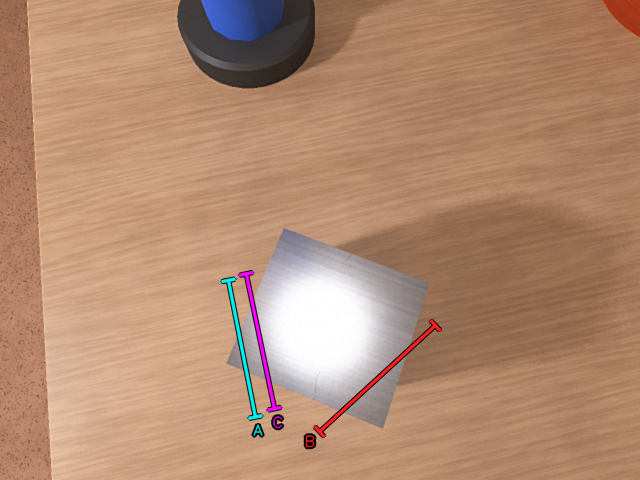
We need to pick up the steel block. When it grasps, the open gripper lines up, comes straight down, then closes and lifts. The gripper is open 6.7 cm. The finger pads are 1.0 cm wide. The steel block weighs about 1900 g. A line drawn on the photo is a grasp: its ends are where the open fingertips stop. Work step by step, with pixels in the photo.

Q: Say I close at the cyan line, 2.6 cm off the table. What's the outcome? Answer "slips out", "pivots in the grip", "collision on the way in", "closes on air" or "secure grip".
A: Open fingertips: (228, 280) and (255, 417)
Way in: clear.
The fingers overlap it by 4.2 cm from their tips.
They meet a corner or a slope.
That's too steep for friction to hold.
Answer: slips out
